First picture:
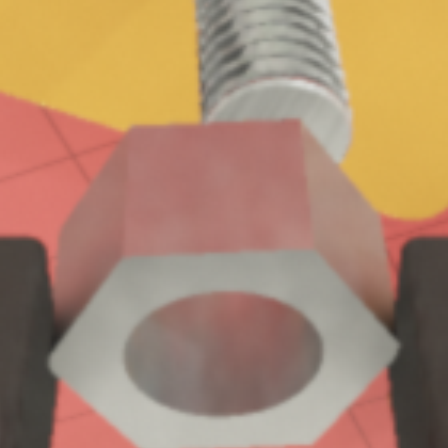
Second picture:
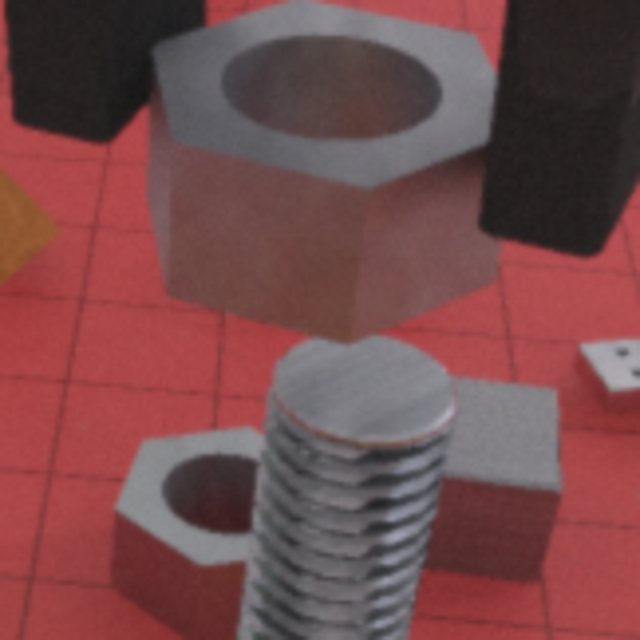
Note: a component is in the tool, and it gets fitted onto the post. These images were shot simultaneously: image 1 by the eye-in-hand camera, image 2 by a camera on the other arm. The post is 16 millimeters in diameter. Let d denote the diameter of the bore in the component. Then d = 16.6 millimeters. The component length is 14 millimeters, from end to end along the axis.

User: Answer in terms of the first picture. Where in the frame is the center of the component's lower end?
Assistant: (219, 219)
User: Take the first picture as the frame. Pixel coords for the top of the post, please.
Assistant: (277, 140)
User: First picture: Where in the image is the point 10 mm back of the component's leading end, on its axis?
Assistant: (222, 317)
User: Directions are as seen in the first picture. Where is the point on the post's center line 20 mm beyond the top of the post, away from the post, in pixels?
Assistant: (298, 312)
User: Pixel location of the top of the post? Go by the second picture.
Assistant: (365, 382)
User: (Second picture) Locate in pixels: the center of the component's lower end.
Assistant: (314, 240)
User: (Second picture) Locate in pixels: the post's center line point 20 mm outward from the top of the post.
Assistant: (402, 164)
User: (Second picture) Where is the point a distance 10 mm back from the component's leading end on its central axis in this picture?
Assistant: (326, 128)
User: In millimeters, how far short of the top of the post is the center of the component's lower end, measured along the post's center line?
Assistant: 10.8 mm
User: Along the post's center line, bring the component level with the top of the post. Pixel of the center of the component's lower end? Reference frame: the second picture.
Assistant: (299, 352)
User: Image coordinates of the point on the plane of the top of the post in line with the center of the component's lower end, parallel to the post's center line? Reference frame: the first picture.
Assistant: (214, 133)
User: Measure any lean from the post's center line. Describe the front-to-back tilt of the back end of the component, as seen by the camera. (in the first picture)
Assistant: Leaning away from the camera
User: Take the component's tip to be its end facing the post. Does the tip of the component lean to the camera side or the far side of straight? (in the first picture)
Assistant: It leans to the camera side, by 2°.
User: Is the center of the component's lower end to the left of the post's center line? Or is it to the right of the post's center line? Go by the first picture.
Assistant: left
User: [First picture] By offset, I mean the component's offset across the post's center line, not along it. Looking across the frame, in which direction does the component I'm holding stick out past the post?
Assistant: To the left.
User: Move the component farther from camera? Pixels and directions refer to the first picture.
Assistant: Yes
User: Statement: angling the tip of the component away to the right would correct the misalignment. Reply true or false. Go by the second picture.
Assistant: false
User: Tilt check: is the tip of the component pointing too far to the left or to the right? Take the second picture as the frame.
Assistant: right
